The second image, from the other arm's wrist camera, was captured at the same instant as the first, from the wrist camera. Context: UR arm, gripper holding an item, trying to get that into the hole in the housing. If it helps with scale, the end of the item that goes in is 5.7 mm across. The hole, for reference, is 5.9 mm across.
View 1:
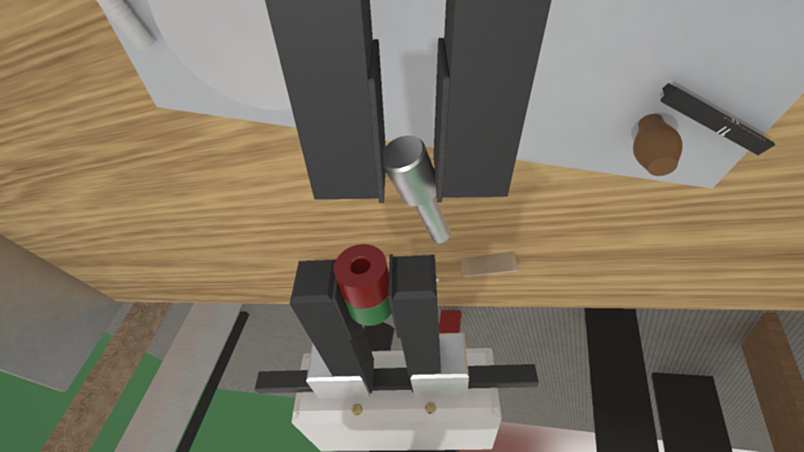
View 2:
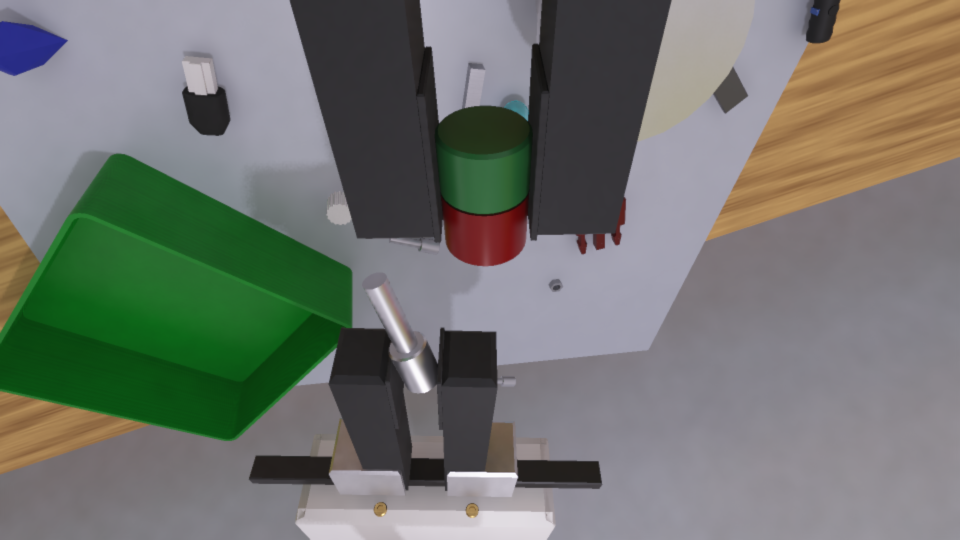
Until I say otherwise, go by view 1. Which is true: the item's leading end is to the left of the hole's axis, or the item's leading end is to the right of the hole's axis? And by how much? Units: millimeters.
24.1 mm right
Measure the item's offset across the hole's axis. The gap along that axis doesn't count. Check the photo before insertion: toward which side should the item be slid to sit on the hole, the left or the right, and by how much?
The left, 24.1 mm
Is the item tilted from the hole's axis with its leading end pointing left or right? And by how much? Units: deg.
14° right
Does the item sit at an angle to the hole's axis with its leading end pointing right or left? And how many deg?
14° right
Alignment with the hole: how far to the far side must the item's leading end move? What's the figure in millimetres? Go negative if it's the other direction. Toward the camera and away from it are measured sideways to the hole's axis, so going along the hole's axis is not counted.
3.3
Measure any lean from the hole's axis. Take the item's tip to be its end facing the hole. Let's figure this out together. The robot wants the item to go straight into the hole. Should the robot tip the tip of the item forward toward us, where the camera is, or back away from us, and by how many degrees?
Forward toward us, 6 degrees.
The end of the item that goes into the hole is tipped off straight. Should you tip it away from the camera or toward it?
toward
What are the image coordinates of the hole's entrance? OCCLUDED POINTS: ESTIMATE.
[360, 264]
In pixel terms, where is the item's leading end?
[440, 234]
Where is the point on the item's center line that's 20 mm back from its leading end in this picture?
[420, 191]
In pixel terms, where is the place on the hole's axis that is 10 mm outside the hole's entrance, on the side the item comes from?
[354, 244]
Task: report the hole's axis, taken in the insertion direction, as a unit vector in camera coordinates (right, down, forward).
[0.09, 0.65, 0.75]
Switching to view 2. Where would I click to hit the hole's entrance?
[485, 237]
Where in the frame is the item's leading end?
[374, 280]
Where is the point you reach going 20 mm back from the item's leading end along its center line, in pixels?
[405, 342]
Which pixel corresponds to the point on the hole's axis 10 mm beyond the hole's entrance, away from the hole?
[486, 271]
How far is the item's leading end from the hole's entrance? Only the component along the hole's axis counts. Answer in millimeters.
12.5 mm
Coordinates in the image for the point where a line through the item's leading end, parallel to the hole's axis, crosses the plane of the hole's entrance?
[363, 238]
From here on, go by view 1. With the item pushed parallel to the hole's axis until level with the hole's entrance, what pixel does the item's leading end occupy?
[441, 260]
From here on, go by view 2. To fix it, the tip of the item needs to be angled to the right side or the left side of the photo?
It needs to be angled to the right side.
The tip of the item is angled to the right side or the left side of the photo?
It is angled to the left side.
